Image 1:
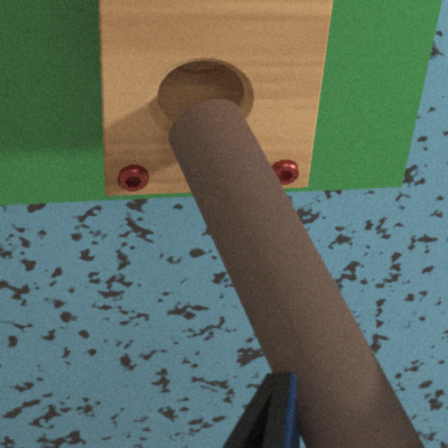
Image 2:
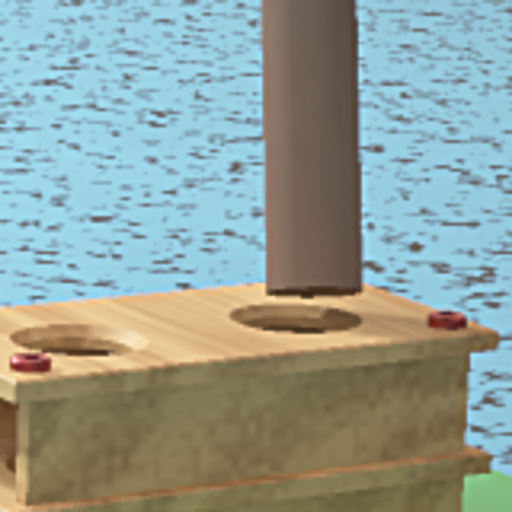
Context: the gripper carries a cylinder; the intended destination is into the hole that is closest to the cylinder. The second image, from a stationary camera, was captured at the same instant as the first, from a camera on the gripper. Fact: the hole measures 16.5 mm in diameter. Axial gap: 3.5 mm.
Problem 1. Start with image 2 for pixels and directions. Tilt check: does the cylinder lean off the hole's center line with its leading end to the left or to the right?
right
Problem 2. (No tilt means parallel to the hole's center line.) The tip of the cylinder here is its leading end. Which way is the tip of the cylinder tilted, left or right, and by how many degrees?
Right, 4 degrees
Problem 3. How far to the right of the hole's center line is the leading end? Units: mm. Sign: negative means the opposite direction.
+2.7
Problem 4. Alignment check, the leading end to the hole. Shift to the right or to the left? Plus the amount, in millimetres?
2.7 mm left
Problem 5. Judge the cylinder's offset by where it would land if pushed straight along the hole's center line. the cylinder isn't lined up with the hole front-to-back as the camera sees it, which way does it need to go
forward, toward the camera
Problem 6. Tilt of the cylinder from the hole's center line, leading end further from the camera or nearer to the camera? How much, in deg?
19 deg nearer
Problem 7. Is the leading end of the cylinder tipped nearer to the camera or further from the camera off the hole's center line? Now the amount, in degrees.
19 deg nearer
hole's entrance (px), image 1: x=201, y=100
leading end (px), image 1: x=205, y=127
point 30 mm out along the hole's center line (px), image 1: x=208, y=214
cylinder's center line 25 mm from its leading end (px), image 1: x=256, y=228
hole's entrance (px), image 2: x=295, y=318
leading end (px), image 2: x=314, y=292
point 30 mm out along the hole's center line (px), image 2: x=304, y=119
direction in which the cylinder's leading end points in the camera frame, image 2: [0.02, 0.99, -0.17]
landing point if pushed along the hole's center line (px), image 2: x=313, y=315
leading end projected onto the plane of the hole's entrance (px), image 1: x=205, y=115
